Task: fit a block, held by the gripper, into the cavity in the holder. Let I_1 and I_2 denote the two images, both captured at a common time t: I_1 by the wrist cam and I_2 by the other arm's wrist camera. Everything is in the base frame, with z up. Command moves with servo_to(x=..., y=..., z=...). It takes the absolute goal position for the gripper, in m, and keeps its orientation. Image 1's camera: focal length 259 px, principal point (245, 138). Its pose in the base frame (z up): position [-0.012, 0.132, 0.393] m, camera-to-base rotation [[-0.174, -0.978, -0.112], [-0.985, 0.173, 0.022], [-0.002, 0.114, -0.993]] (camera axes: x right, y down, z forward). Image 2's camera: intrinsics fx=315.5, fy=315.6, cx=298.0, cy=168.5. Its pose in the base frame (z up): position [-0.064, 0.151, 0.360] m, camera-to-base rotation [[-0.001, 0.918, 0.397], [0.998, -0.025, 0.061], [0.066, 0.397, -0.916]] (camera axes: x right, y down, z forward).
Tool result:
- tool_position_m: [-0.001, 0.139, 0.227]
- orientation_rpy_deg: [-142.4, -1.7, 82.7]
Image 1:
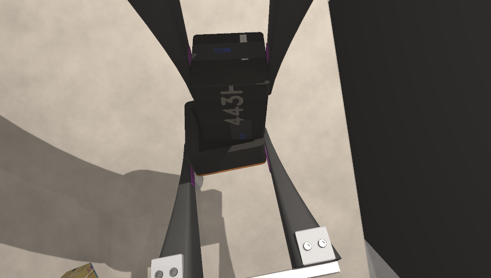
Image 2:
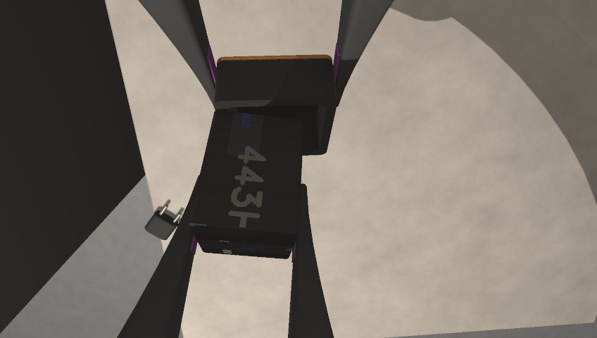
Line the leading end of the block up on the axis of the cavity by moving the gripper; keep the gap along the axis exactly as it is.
servo_to(x=-0.001, y=0.148, z=0.227)
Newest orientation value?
[-142.4, -1.7, 82.7]
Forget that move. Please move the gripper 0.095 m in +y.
servo_to(x=-0.001, y=0.234, z=0.227)
